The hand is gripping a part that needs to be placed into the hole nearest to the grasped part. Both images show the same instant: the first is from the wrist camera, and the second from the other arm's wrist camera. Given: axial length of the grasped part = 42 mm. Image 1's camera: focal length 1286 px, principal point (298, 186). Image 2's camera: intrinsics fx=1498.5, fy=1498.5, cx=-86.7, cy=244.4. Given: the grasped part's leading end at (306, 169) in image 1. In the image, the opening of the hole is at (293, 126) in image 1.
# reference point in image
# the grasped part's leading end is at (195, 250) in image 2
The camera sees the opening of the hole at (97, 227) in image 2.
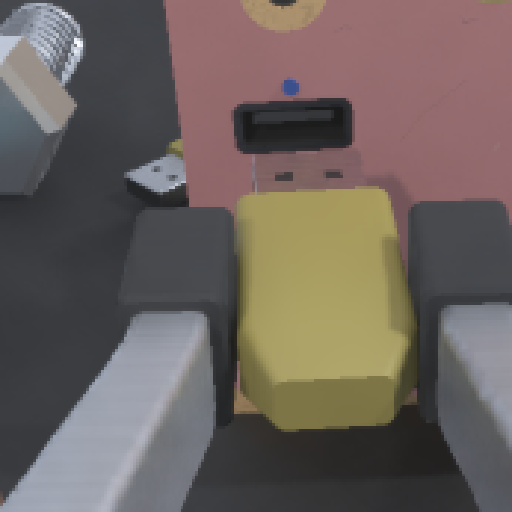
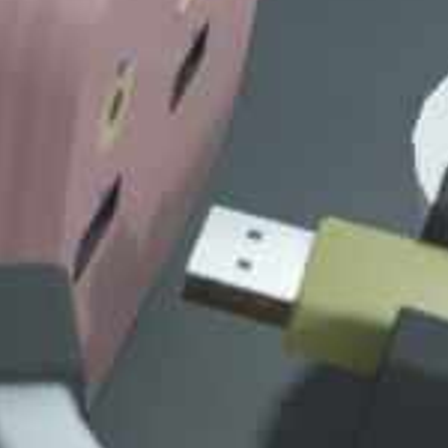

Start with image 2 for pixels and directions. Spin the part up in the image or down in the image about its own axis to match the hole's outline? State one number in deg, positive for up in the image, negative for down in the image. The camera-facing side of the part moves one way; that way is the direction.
-2.1
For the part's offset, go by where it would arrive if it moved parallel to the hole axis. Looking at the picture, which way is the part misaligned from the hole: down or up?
Up
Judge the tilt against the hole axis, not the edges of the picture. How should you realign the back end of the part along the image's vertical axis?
Tilt it down
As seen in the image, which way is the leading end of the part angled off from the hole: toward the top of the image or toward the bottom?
bottom
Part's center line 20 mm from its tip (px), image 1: (317, 263)
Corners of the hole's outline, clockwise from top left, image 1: (240, 110), (343, 104), (345, 140), (244, 146)
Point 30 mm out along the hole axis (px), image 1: (291, 259)
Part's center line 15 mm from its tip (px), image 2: (330, 289)
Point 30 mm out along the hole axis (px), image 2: (362, 314)
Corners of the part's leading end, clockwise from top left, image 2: (211, 203), (205, 233), (178, 299), (184, 268)
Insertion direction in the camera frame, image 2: [-0.90, -0.31, 0.30]
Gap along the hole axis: 0.0110 m
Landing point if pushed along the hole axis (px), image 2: (102, 220)
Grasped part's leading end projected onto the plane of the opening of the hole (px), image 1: (306, 125)
